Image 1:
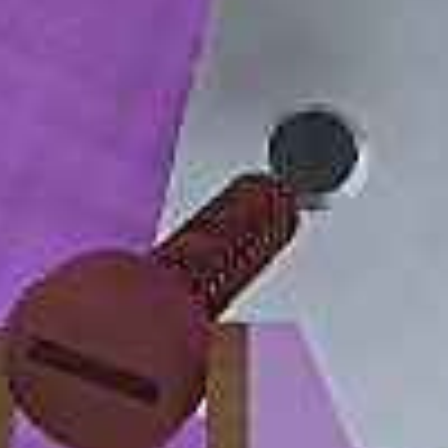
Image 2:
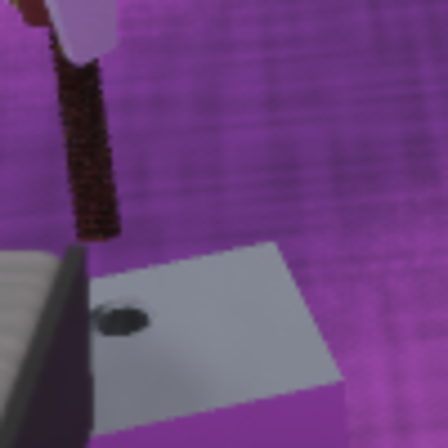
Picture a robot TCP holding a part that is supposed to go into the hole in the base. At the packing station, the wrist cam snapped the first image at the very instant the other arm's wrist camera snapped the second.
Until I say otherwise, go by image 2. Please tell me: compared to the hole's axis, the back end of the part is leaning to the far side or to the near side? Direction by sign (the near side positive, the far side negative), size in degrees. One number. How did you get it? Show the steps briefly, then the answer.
If it were straight, the part would be seen about 58° from end-on
It's seen about 74° from end-on
Its back end leans 74 - 58 = 16° to the far side, so its tip points to the near side
Final answer: -16
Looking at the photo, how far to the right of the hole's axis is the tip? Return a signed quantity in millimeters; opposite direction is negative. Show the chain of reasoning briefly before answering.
Tip at (99, 236), hole at (121, 316)
Gap along the axis ≈ 10.4 mm
Pushed straight in, it lands at (109, 304)
Its miss has a component of 10.4 px left
Scale that way ≈ 7.9 px/mm
Offset = 10.4 / 7.9 = 1.3 mm
Final answer: -1.3
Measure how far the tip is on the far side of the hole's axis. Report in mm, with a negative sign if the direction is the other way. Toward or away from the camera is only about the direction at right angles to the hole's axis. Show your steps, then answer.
Image 2: tip at (99, 236), hole at (121, 316)
Image 1: tip at (261, 211), hole at (312, 158)
Let g be the gap along the axis, d the offset away from image 2's camera, and s the offset to the right in image 2
s ≈ -1.3 mm
In image 2 it looks 10.4 mm out along the axis: 0.83 g + 0.55 d = 10.4
In image 1 it looks -3.4 mm across the axis (right is positive): -0.94 d + 0.33 s = -3.4
Solving: g = 10.4 mm, d = 3.2 mm
Final answer: 3.2
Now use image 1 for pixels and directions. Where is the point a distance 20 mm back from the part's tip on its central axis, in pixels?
(167, 300)
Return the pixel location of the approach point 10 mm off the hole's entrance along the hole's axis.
(310, 209)
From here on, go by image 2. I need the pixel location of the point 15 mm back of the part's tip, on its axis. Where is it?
(83, 120)
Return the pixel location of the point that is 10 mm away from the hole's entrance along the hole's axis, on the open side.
(112, 250)
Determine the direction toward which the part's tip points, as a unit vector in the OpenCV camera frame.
[0.09, 0.94, 0.32]
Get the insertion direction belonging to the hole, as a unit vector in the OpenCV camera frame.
[0.05, 0.83, 0.56]
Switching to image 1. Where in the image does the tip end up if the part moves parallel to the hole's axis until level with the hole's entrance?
(267, 158)
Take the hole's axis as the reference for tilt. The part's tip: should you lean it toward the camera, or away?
toward
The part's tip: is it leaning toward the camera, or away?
away
